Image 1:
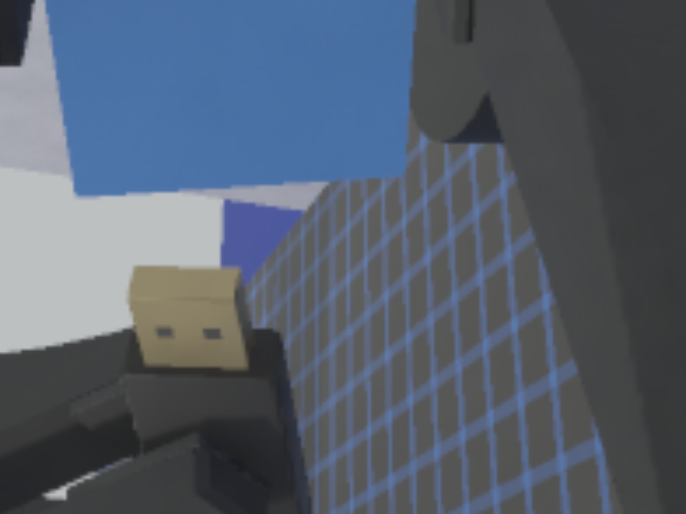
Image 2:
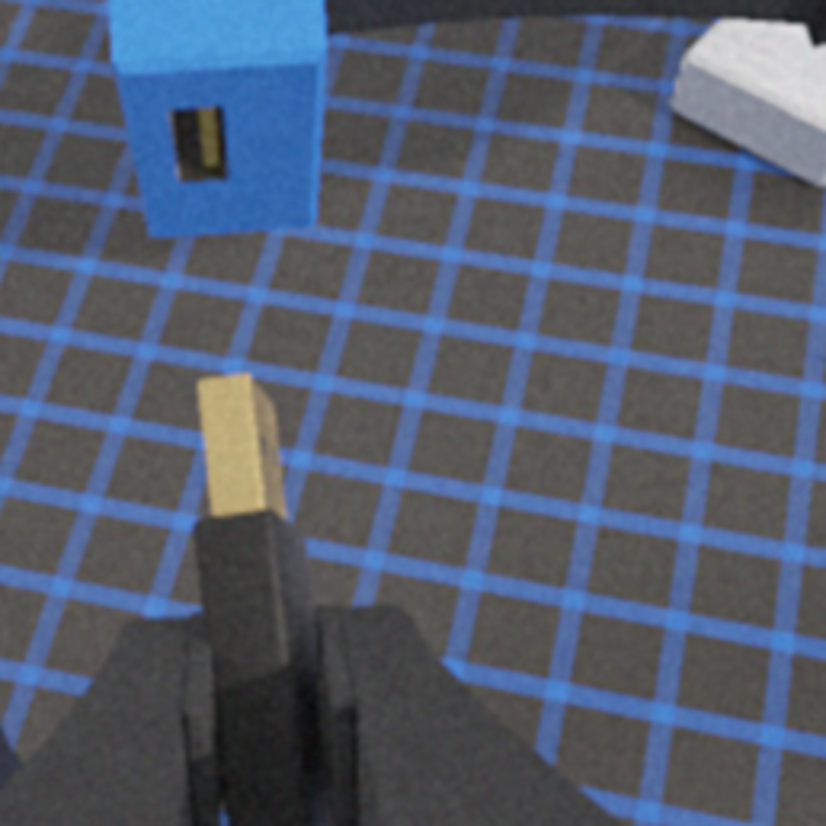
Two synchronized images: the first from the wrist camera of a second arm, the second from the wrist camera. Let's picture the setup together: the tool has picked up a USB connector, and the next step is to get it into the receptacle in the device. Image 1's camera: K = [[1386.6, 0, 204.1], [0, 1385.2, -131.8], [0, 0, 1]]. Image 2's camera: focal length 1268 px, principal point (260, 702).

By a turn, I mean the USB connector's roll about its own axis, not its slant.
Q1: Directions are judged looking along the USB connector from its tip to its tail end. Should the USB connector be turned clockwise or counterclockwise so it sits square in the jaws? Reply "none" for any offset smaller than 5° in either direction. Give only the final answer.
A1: counterclockwise
